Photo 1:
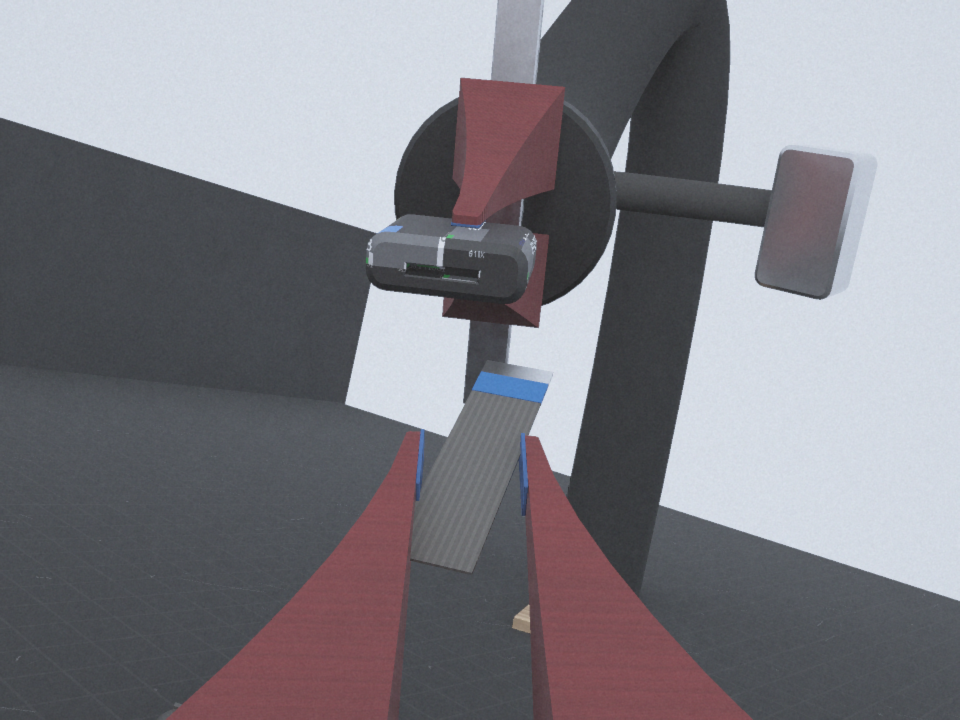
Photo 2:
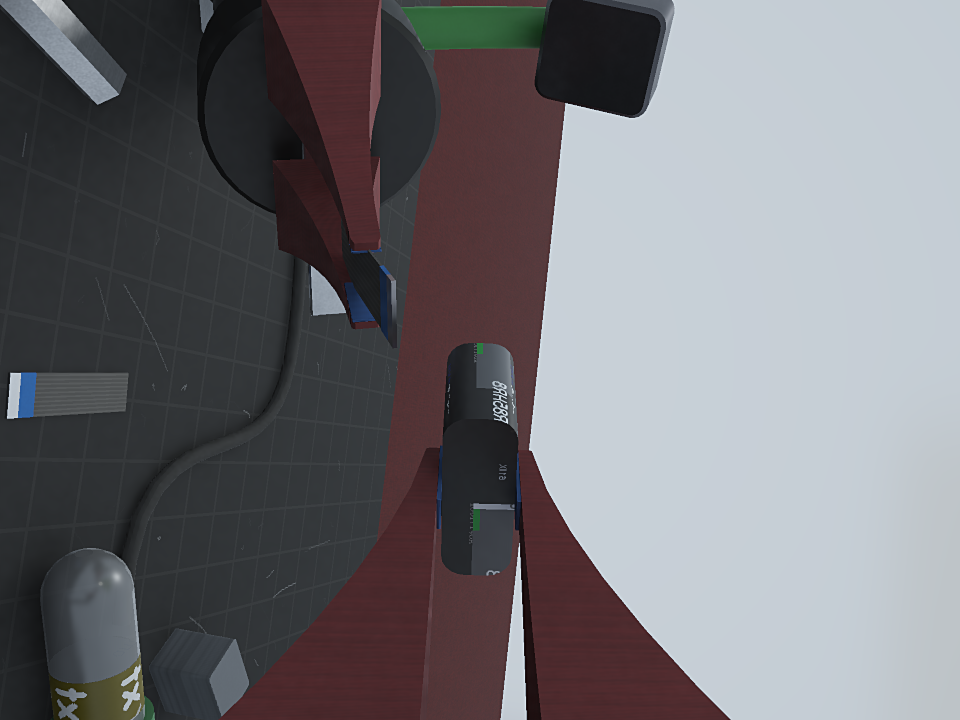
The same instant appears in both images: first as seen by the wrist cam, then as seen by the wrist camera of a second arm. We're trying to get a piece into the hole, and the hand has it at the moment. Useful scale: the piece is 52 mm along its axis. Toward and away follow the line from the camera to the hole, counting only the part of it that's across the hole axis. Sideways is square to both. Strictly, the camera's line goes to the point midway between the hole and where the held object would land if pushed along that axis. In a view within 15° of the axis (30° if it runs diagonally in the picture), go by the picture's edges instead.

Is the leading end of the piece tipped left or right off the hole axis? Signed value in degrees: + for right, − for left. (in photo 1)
1
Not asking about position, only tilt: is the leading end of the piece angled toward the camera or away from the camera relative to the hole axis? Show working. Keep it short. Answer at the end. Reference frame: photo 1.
Leading end at (519, 367)
50 mm back along its center line: (434, 553)
If it were straight, that would be at (489, 473)
The difference has a component of 105.0 px away from the camera
At about 6.31 px/mm, that's 105.0 / 6.31 = 16.6 mm
Its back end leans asin(16.6 / 50) = 19° that way, so its leading end points toward the camera
Answer: toward
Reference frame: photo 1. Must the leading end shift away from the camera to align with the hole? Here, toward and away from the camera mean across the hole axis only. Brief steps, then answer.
Photo 1: leading end at (519, 367), hole at (441, 273)
Photo 2: leading end at (394, 314), hole at (474, 415)
Let g be the gap along the axis, d the offset away from photo 1's camera, and s the offset to the right in photo 1
s ≈ 21.5 mm
In photo 1 it looks 4.3 mm out along the axis: 0.26 g + 0.94 d - 0.22 s = 4.3
In photo 2 it looks 18.1 mm out along the axis: 0.55 g - 0.28 d + 0.78 s = 18.1
Solving: g = 6.4 mm, d = 7.8 mm
Answer: no
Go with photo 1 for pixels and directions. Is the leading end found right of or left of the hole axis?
right
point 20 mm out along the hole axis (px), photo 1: (422, 296)
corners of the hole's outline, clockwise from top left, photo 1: (405, 263), (478, 271), (477, 282), (405, 274)
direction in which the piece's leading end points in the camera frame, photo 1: [0.28, -0.54, 0.79]
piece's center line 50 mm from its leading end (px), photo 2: (344, 245)
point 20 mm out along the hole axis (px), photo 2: (474, 361)
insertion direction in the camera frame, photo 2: [0.00, 0.50, -0.87]
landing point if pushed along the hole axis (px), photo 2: (391, 331)
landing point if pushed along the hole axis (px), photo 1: (522, 357)
